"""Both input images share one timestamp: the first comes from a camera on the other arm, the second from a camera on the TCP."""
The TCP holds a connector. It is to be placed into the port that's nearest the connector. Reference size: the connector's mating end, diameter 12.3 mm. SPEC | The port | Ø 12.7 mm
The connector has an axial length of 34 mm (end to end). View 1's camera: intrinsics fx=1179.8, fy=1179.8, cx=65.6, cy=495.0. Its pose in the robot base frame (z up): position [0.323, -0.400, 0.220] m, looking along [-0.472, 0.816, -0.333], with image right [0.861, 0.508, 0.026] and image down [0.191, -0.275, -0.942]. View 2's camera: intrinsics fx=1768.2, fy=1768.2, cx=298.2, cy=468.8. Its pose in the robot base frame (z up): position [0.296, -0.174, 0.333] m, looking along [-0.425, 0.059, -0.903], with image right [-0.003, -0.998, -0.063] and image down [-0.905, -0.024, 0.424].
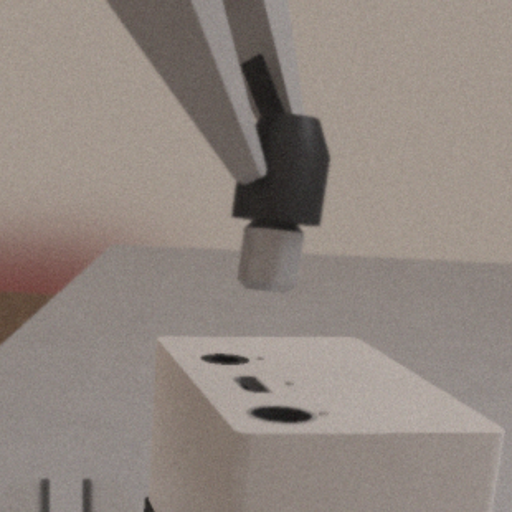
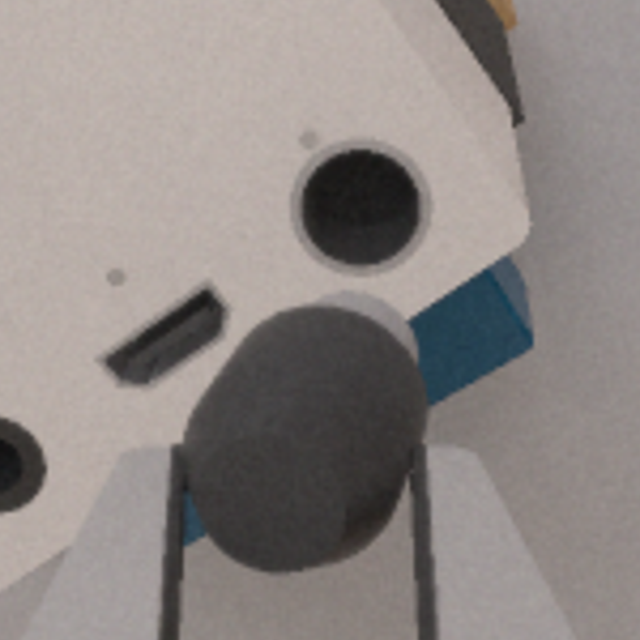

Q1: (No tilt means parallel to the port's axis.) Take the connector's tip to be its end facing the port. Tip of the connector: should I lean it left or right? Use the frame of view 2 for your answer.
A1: Left.
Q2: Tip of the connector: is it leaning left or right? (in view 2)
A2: Right.
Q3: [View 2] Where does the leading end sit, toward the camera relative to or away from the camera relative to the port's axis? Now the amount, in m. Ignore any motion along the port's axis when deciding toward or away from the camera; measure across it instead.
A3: away, 0.0056 m
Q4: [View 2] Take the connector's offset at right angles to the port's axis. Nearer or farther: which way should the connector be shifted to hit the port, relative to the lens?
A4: Nearer
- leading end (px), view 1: (265, 290)
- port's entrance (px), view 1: (281, 414)
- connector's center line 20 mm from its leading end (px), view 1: (279, 191)
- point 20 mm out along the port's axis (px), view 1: (289, 320)
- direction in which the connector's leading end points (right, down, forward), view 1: [-0.11, 0.97, 0.20]
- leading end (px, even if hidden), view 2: (355, 346)
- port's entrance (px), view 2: (360, 208)
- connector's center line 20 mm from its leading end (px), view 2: (310, 431)
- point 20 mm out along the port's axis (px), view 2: (353, 270)
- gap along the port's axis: 0.0256 m
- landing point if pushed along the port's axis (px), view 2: (364, 259)
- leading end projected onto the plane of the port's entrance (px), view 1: (255, 410)
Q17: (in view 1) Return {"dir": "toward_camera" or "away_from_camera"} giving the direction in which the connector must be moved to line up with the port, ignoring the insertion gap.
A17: {"dir": "toward_camera"}
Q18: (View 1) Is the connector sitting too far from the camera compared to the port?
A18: Yes
